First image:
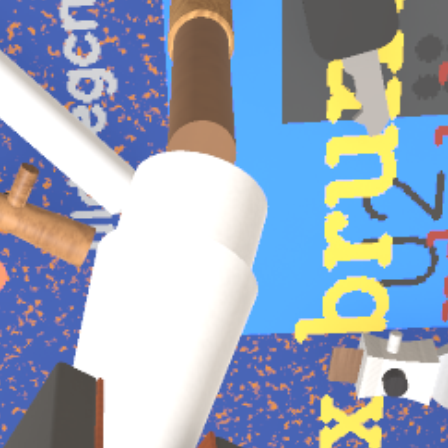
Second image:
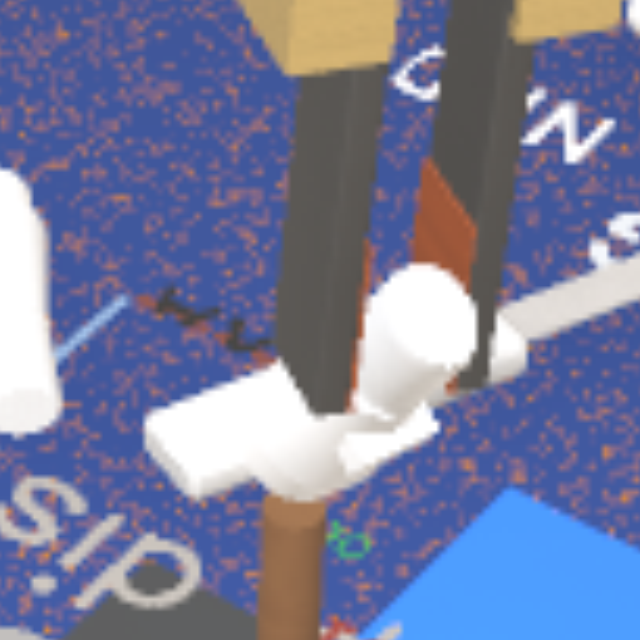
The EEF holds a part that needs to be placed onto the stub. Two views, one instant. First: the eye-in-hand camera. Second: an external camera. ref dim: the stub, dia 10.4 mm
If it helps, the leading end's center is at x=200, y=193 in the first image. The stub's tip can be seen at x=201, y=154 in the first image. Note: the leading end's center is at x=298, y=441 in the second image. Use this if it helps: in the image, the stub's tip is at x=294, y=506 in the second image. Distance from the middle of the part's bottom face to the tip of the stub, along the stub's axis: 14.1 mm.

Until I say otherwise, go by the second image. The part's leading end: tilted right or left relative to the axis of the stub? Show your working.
Leading end at x=298, y=441
50 mm back along its center line: x=397, y=349
If it were straight, that would be at x=309, y=191
The difference has a component of 93.5 px right
At about 6.73 px/mm, that's 93.5 / 6.73 = 13.9 mm
Its back end leans asin(13.9 / 50) = 16° that way, so its leading end points left
Answer: left
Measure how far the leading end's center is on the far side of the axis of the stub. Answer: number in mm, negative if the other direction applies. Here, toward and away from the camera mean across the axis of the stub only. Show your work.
The second image: leading end at x=298, y=441, stub at x=294, y=506
The first image: leading end at x=200, y=193, stub at x=201, y=154
Let g be the gap along the axis, d the offset away from the second image's camera, and s the offset to the right in the second image
s ≈ 0.1 mm
In the second image it looks 10.2 mm out along the axis: 0.74 g + 0.68 d = 10.2
In the first image it looks 5.4 mm out along the axis: 0.36 g - 0.53 d + 0.77 s = 5.4
Solving: g = 14.2 mm, d = -0.4 mm
Answer: -0.4
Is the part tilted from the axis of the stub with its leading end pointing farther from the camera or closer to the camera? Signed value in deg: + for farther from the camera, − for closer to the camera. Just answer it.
31
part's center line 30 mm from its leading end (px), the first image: x=144, y=380
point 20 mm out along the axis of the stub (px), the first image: x=202, y=209
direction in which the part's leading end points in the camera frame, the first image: [0.27, -0.89, 0.36]
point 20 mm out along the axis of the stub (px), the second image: x=298, y=411
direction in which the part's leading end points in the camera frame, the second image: [-0.24, 0.41, 0.88]
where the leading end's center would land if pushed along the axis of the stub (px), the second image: x=295, y=507
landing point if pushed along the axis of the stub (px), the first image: x=200, y=156
